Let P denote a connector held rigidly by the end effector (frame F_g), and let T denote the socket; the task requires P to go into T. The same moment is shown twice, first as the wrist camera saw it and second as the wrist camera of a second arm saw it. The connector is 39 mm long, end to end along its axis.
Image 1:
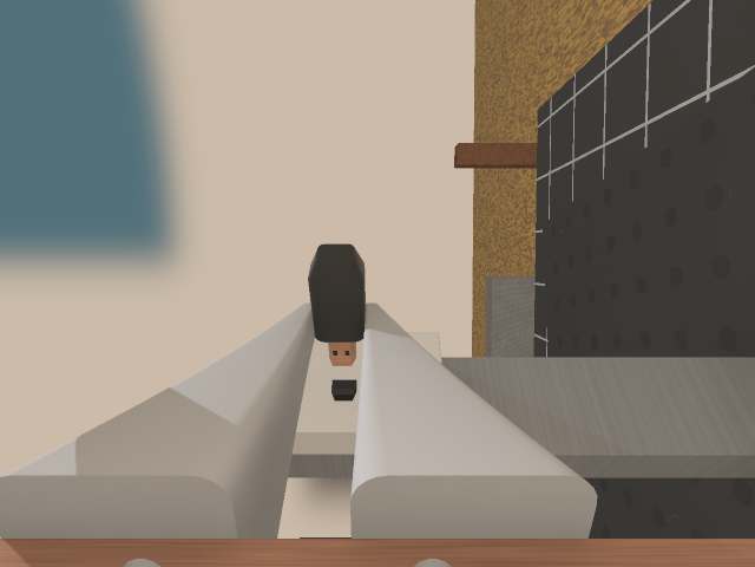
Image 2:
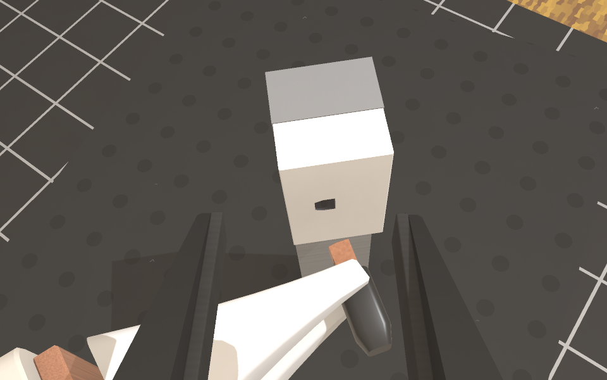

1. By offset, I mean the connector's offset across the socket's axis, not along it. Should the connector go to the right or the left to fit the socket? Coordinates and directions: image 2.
It should go to the left.
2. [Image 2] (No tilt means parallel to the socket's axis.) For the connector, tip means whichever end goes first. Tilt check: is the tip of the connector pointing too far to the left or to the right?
left
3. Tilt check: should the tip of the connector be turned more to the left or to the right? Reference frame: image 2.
right
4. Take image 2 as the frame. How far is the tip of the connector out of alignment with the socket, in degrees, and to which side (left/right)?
11 degrees, left
